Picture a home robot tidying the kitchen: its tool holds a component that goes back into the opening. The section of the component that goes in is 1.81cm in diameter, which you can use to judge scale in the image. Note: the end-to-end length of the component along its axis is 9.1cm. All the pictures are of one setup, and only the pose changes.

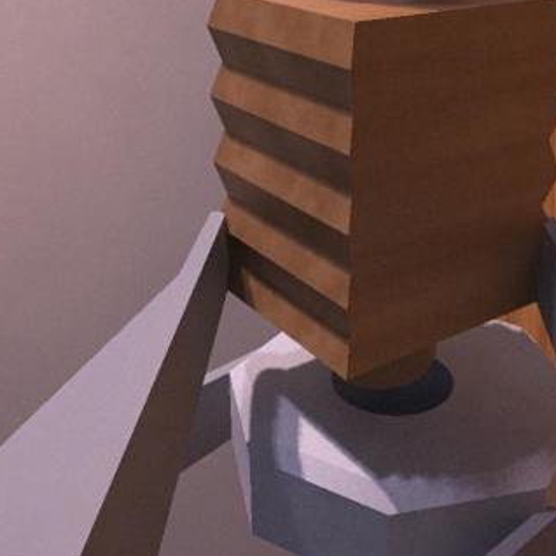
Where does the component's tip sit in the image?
(378, 361)
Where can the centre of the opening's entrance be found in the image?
(392, 379)
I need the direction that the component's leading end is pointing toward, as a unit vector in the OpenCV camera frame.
[-0.01, 0.94, 0.35]

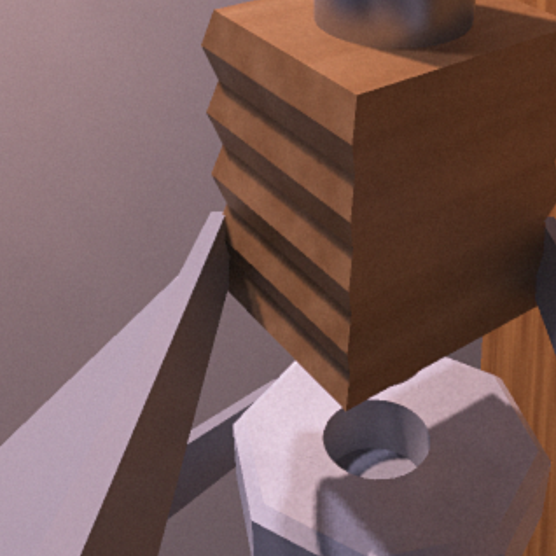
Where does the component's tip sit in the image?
(377, 353)
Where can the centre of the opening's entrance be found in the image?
(376, 437)
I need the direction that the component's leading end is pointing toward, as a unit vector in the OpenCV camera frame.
[-0.01, 0.85, 0.53]

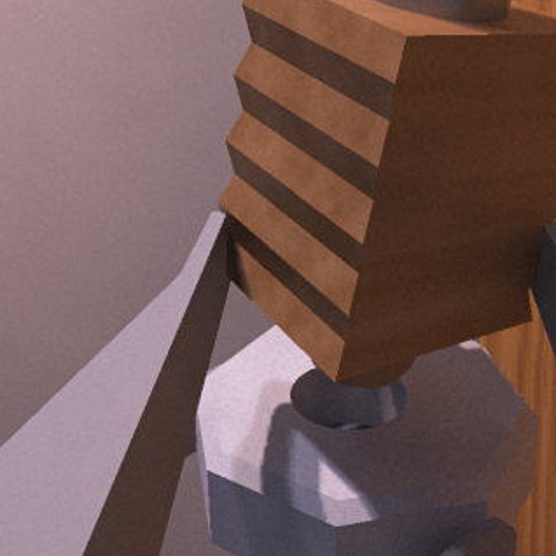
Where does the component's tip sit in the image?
(356, 358)
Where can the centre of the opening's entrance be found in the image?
(348, 393)
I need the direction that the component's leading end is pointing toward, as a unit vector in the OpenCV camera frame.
[-0.16, 0.91, 0.39]

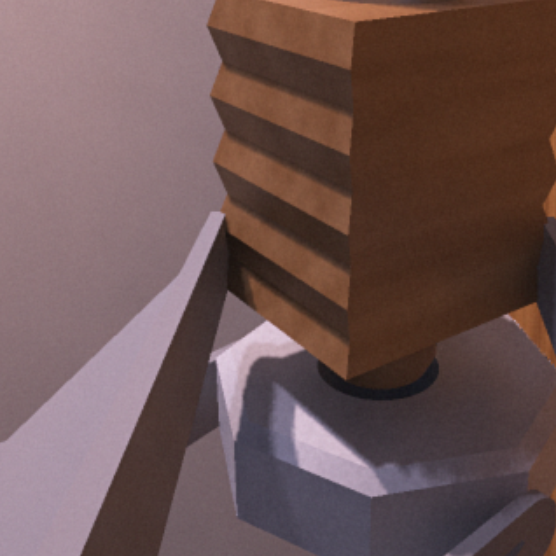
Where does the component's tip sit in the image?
(378, 361)
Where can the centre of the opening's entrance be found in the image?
(378, 364)
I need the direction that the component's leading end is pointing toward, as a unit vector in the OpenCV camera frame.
[-0.01, 0.94, 0.35]

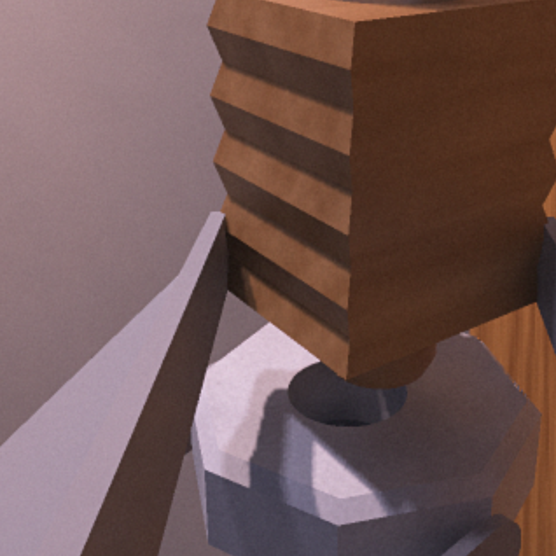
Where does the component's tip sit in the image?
(378, 361)
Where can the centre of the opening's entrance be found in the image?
(347, 390)
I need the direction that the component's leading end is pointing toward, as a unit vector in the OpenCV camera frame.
[-0.01, 0.94, 0.35]

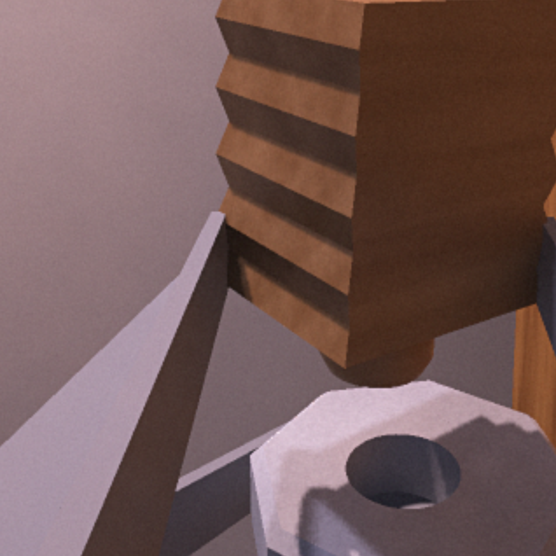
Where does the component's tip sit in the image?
(374, 362)
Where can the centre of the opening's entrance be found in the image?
(403, 469)
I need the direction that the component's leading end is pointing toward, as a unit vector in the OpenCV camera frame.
[-0.04, 0.95, 0.30]

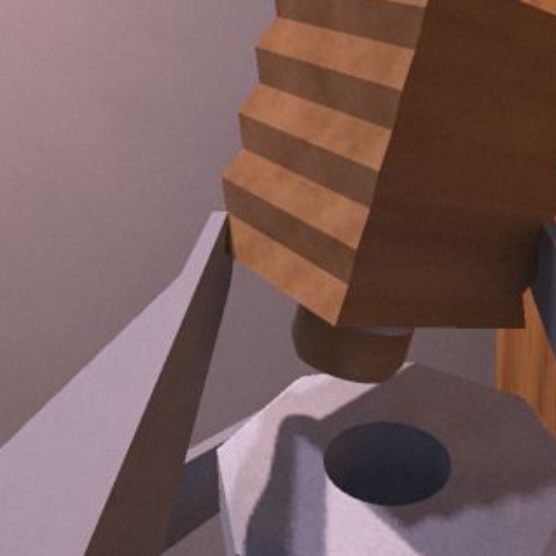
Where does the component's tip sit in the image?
(343, 361)
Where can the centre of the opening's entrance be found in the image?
(387, 460)
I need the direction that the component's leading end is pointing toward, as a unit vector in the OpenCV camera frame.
[-0.26, 0.95, 0.14]

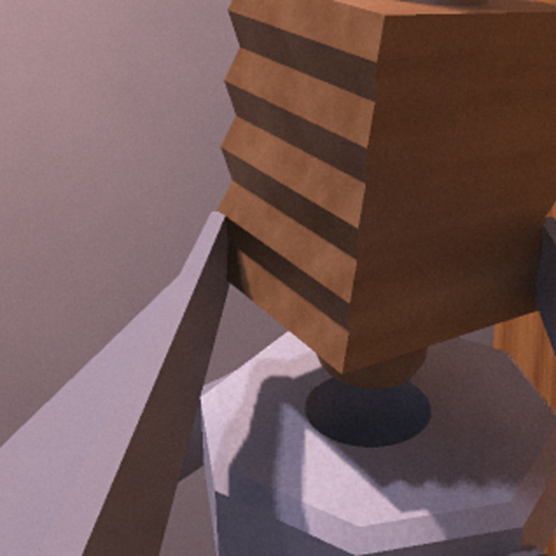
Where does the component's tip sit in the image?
(367, 361)
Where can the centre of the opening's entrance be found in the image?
(367, 407)
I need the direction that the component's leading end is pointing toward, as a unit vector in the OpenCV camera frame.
[-0.09, 0.94, 0.34]
